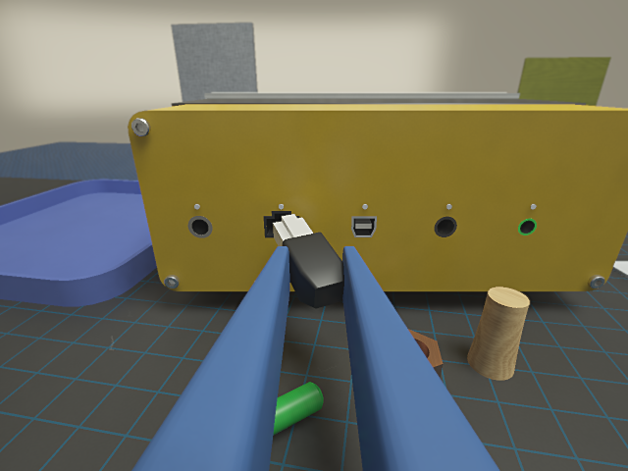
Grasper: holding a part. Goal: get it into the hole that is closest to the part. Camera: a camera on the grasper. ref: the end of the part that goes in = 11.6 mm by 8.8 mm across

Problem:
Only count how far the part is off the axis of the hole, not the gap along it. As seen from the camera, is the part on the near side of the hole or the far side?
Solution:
near
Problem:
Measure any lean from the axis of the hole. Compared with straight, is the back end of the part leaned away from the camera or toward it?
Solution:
Away from the camera
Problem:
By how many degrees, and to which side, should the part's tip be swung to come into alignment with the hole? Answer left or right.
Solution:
25 degrees, right
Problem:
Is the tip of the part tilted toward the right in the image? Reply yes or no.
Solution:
no
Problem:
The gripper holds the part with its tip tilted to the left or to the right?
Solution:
The tip is tilted to the left.
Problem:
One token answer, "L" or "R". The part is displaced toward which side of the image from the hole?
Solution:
R
